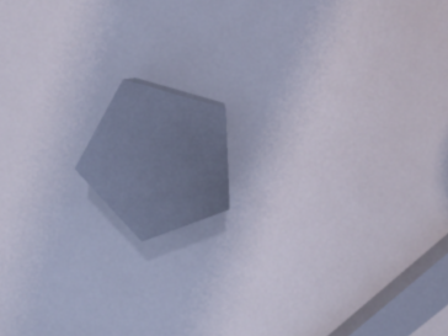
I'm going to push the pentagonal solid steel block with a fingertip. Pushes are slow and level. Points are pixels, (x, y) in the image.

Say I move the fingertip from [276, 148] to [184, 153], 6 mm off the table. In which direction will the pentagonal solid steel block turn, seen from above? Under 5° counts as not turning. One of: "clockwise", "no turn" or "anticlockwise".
no turn
